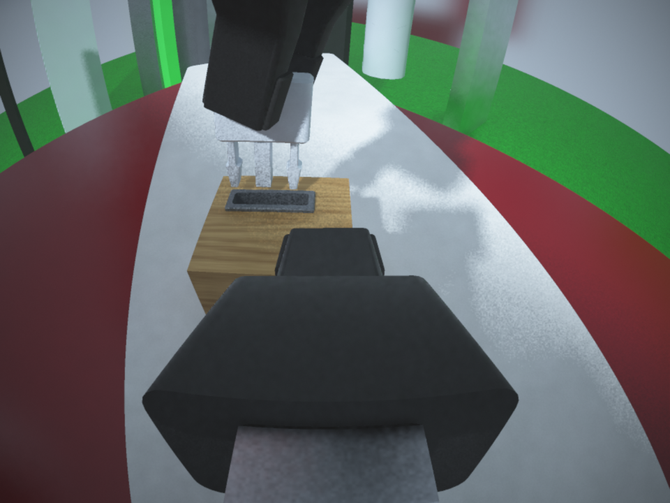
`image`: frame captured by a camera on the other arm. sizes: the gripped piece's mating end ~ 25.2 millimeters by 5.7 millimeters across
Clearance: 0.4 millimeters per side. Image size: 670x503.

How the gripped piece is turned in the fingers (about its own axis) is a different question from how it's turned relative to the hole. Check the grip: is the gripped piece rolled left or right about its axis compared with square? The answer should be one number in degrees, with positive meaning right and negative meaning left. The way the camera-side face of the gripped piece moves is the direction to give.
19

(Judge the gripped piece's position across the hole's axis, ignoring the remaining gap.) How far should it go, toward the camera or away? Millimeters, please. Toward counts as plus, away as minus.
+4.3 mm

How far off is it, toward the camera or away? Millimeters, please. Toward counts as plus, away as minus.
-4.3 mm

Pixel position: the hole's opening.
(270, 198)

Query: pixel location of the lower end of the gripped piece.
(264, 183)

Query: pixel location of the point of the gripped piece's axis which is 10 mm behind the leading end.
(263, 158)

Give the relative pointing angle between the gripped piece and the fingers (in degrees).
16°

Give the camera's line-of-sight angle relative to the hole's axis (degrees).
52°

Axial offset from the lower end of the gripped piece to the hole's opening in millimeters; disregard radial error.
3.6 mm

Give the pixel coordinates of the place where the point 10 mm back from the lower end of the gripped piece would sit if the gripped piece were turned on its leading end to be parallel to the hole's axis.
(262, 158)

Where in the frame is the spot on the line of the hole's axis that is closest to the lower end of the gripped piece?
(269, 190)

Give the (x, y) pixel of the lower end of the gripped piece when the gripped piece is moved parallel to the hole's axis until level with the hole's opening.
(265, 191)

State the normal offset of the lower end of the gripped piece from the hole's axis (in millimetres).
4.5 mm
